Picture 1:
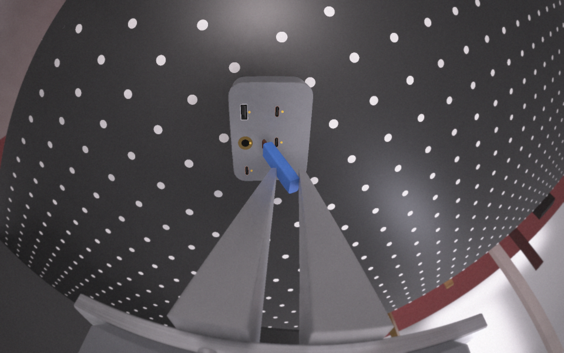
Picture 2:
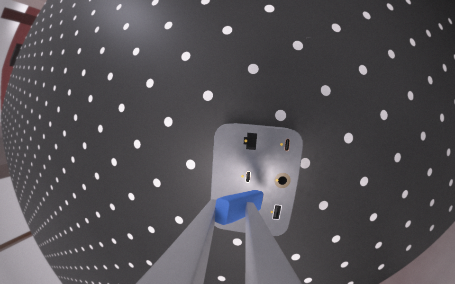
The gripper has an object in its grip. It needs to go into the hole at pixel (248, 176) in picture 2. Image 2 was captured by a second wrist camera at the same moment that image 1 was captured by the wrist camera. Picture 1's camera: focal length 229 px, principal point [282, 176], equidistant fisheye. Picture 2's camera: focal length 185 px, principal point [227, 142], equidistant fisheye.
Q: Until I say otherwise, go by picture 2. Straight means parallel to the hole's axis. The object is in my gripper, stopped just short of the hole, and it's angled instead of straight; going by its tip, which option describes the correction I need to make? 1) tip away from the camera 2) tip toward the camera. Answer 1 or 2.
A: 2
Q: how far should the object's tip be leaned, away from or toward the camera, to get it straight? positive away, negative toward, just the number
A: -11°
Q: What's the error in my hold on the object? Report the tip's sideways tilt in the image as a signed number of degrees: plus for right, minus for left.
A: 23°
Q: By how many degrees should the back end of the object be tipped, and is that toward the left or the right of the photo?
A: 23°, toward the right.
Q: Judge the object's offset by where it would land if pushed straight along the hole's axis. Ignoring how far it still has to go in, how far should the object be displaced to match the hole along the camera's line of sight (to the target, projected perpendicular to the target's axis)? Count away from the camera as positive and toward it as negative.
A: -7.2 mm
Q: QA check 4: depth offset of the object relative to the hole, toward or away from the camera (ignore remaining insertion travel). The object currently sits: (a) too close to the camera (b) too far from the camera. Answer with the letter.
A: b
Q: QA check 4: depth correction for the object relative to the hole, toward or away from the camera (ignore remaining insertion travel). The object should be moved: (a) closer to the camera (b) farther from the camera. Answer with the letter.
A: a
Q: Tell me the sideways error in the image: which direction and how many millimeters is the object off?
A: Right, 11.9 mm
